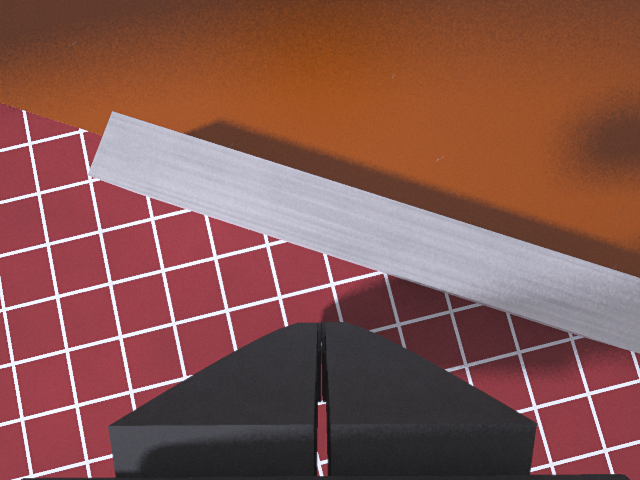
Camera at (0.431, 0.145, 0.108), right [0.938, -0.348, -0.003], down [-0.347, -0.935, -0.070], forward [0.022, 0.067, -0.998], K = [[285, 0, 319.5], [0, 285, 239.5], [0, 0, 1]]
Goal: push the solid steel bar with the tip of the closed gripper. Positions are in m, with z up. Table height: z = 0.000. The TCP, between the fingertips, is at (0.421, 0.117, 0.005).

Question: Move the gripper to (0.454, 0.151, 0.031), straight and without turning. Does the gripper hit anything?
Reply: Yes.
